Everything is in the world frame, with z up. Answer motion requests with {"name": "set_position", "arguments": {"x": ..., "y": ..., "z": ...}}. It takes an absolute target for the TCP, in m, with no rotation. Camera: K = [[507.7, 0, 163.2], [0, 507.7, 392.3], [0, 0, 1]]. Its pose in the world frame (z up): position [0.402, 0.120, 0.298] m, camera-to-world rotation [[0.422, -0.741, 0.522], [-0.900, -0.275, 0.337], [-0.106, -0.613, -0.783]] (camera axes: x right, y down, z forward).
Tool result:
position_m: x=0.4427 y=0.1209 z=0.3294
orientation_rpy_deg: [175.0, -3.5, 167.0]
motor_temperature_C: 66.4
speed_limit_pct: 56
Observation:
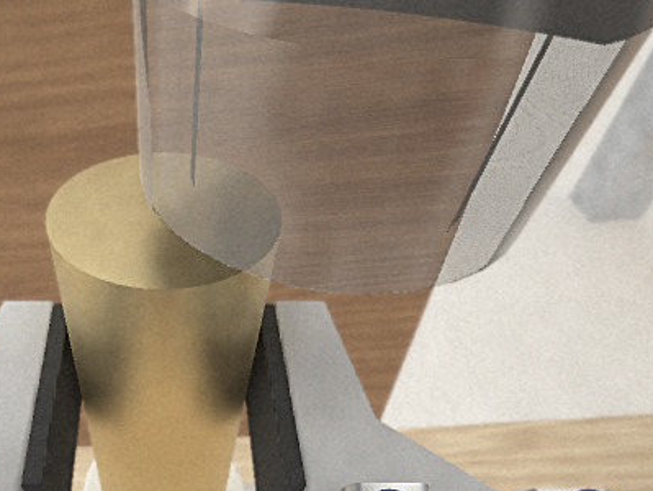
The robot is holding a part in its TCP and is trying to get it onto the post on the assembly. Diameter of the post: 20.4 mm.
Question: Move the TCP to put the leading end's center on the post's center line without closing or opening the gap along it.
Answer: {"name": "set_position", "arguments": {"x": 0.4390, "y": 0.1328, "z": 0.3307}}
